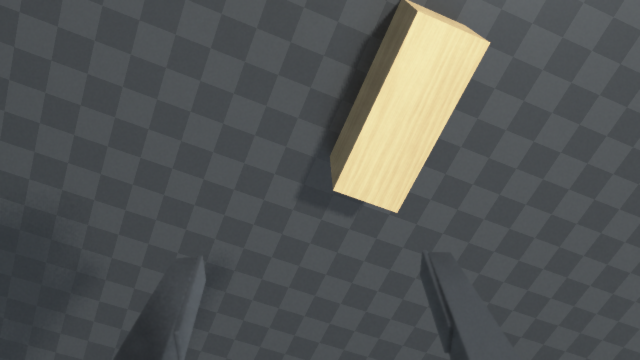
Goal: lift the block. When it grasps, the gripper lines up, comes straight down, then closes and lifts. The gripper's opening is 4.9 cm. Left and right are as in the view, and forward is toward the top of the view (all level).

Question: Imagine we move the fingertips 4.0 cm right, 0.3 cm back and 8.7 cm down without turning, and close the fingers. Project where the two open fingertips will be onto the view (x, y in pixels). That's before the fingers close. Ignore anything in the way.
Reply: (352, 132) and (480, 130)

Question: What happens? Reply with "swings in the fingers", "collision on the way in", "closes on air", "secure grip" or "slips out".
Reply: closes on air
